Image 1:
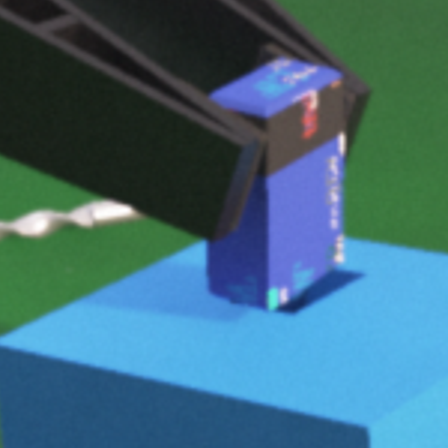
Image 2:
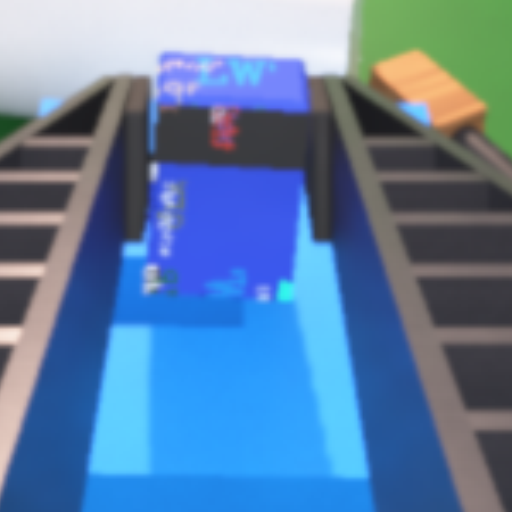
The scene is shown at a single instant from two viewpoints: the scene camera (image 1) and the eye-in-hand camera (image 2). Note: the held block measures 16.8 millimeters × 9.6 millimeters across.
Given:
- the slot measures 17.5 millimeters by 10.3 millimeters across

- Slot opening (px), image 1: [299, 288]
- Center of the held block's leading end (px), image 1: [275, 282]
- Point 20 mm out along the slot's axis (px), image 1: [291, 139]
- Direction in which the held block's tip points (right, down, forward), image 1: [0.02, 0.89, 0.46]
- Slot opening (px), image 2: [170, 290]
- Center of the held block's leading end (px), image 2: [217, 271]
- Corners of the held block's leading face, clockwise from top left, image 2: [154, 244], [280, 251], [283, 300], [151, 293]
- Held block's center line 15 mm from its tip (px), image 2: [226, 165]
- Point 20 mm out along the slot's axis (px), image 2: [167, 159]
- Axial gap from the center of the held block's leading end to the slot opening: 3 mm
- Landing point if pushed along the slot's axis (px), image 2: [217, 288]
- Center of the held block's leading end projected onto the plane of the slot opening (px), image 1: [276, 301]

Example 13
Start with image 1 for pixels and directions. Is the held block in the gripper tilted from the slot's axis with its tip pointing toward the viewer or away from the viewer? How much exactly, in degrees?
6° away

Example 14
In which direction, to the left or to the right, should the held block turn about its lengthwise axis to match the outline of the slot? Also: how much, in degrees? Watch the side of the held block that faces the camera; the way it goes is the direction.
1° left

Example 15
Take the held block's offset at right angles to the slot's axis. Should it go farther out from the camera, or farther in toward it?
Farther out from the camera, 5 mm.

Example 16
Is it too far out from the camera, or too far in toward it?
Too far in toward the camera, 5 mm.

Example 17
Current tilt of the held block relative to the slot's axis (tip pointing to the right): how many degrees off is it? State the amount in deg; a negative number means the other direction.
-2

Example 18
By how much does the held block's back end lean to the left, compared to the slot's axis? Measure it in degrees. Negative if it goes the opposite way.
-2

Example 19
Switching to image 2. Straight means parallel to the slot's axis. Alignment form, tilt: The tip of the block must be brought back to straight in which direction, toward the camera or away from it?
The tip must be brought back 5° away from the camera.

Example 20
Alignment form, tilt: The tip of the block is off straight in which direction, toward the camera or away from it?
The tip is off straight by 5° toward the camera.

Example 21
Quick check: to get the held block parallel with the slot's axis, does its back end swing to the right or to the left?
Left

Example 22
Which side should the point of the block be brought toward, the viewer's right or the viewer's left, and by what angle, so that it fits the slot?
The viewer's right, 4°
